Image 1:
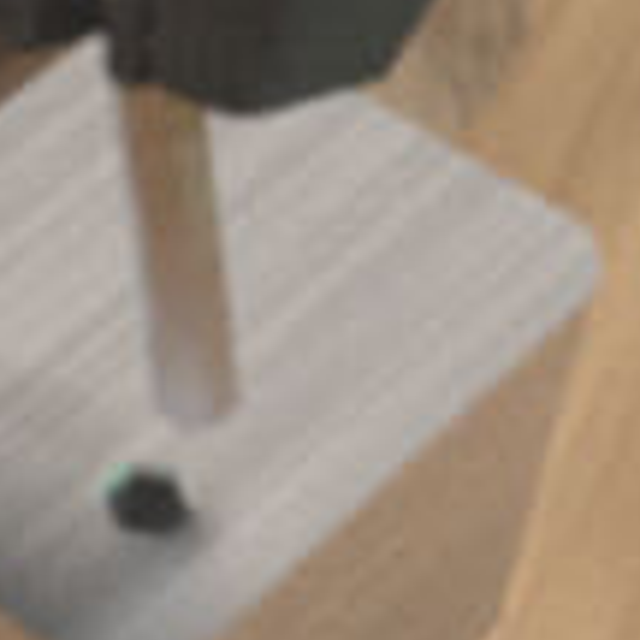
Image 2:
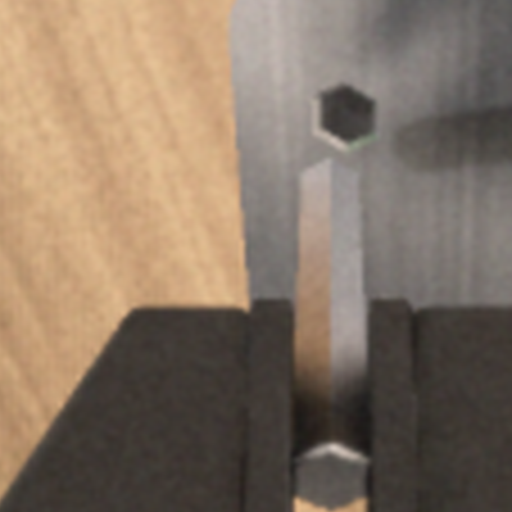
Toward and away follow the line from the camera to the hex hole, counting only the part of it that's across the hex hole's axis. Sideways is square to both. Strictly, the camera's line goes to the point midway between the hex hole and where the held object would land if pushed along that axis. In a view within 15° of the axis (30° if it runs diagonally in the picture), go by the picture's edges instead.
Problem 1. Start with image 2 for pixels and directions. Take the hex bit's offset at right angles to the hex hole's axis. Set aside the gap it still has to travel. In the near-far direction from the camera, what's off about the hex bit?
It's too far from the camera.
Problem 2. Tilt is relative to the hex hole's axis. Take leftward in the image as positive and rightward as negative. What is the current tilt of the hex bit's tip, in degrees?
11.7°
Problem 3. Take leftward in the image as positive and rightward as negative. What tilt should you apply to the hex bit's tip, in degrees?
-11.7°
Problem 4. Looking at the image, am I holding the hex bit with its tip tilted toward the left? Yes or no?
Yes
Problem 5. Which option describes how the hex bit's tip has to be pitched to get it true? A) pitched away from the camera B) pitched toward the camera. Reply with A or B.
B
